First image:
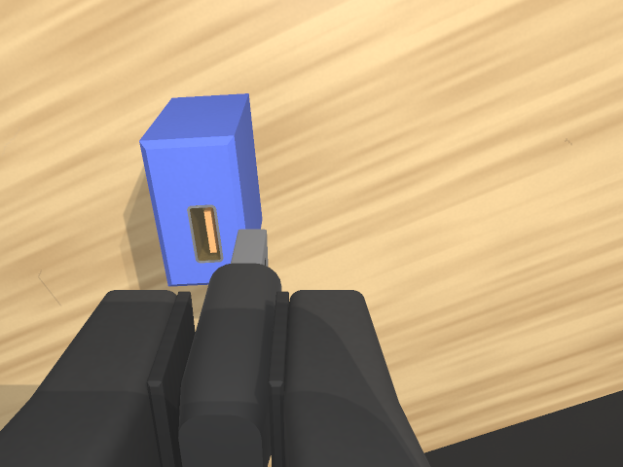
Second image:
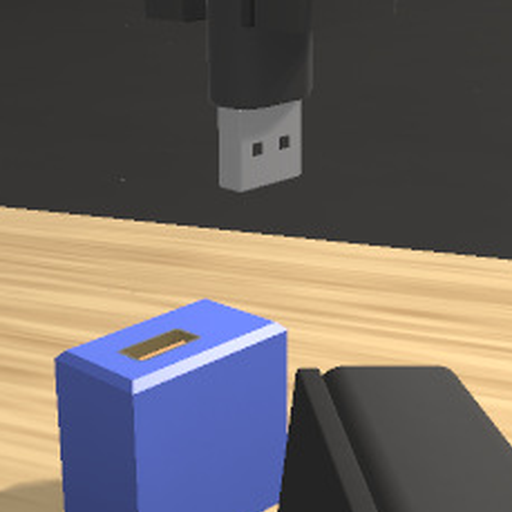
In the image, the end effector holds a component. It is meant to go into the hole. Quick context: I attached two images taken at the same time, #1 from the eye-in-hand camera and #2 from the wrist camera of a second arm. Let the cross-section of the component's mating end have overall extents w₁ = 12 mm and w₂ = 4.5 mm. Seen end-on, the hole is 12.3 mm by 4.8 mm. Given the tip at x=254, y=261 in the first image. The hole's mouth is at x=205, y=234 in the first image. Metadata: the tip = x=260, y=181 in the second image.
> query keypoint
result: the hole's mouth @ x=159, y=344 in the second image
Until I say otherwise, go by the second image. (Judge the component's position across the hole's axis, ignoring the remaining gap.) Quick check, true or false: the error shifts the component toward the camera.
True
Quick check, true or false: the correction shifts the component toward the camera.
False
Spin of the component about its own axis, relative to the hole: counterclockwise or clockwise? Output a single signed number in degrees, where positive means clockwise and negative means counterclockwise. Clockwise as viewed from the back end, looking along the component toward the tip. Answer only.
3.3
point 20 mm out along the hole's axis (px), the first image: x=188, y=287
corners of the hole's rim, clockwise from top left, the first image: x=189, y=208, x=213, y=207, x=221, y=259, x=198, y=260
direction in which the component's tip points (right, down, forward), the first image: [0.00, -0.47, 0.88]
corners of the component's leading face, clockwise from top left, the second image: x=218, y=187, x=278, y=171, x=301, y=176, x=240, y=193
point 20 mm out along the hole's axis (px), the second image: x=155, y=222
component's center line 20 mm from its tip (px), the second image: x=259, y=42
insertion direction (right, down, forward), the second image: [0.07, 0.94, 0.32]
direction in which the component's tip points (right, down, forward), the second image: [0.07, 0.94, 0.32]
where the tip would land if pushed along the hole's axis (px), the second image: x=260, y=352
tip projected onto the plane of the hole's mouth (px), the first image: x=265, y=193
